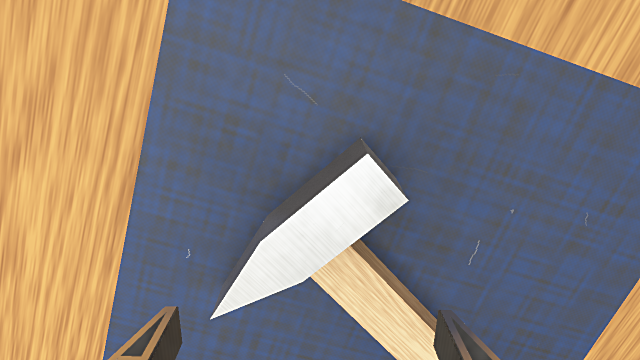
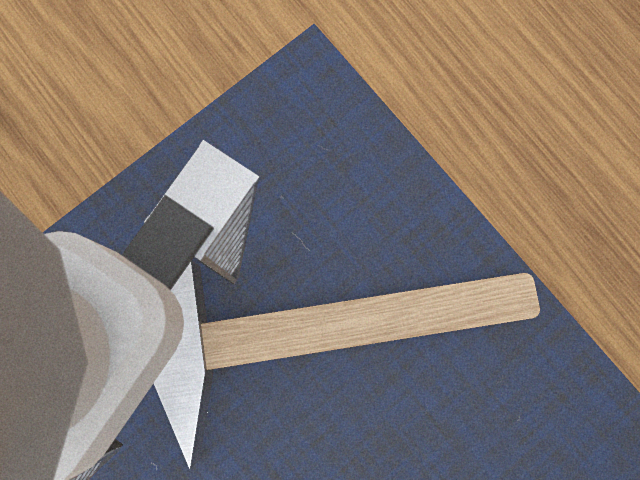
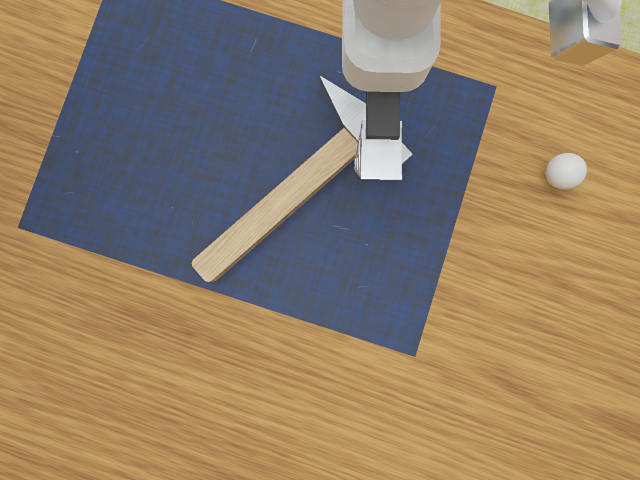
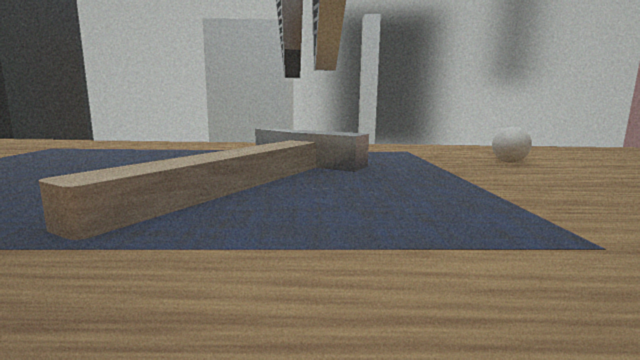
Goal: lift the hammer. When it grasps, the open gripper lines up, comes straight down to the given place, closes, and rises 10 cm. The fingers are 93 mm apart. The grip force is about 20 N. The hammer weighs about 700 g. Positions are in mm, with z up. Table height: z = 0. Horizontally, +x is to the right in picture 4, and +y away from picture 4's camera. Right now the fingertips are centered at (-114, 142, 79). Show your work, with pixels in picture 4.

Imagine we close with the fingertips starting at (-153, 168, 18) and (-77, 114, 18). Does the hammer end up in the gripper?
Open fingertips: (267, 141) and (348, 149)
Their height above the table: 18 mm
Way in: a finger hits the hammer at (354, 135).
Answer: No.
